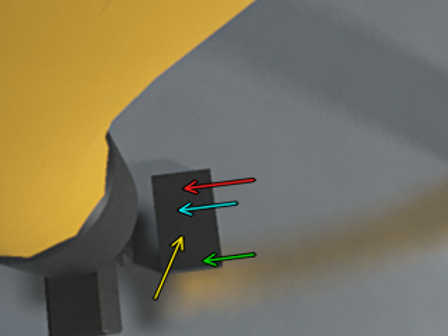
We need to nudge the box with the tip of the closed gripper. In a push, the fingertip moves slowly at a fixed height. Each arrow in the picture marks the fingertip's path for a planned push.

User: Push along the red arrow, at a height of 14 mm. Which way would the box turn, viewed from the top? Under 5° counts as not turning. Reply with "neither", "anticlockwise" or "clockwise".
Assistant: anticlockwise
